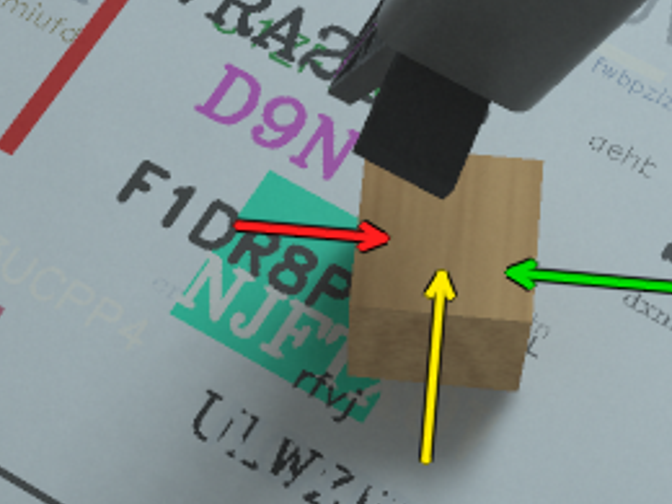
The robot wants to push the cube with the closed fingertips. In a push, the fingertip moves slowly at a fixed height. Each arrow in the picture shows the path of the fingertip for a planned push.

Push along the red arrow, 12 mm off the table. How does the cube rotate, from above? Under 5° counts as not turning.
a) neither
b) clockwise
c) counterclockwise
b
